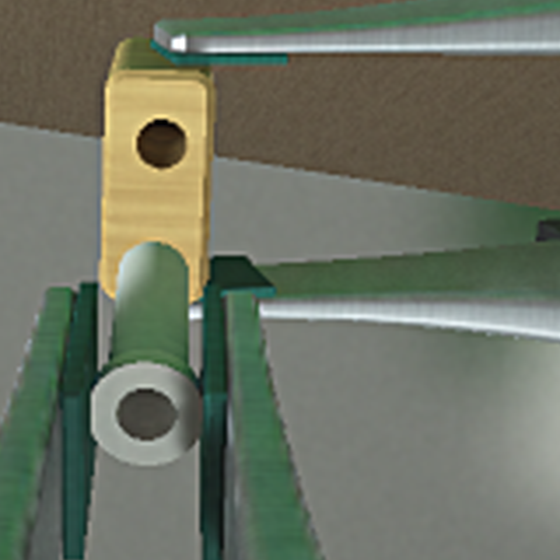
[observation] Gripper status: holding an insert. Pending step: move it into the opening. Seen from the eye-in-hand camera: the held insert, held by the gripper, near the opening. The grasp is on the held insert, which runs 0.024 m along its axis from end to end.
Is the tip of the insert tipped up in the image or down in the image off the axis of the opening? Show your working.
Tip at (153,273)
20 mm back along its center line: (147,388)
If it were straight, that would be at (149,359)
The difference has a component of 29.9 px down in the image
At about 11.71 px/mm, that's 29.9 / 11.71 = 2.6 mm
Its rear end leans asin(2.6 / 20) = 7° that way, so its tip points up in the image
So: Up

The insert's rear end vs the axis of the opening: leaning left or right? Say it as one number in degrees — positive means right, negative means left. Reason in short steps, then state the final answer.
Tip at (153,273)
20 mm back along its center line: (147,388)
If it were straight, that would be at (149,359)
The difference has a component of 1.5 px left
At about 12.45 px/mm, that's 1.5 / 12.45 = 0.1 mm
Its rear end leans asin(0.1 / 20) = 0° that way
So: 0

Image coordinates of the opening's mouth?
(161,144)

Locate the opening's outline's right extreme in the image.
(187,144)

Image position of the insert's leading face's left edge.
(118,273)

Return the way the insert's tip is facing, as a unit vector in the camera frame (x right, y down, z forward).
[0.04, -0.30, 0.95]

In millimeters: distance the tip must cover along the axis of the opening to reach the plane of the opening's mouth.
Unclear from nearly end-on: about 43 to 61 mm. A side view would help.

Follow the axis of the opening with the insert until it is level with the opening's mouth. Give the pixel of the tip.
(160,144)
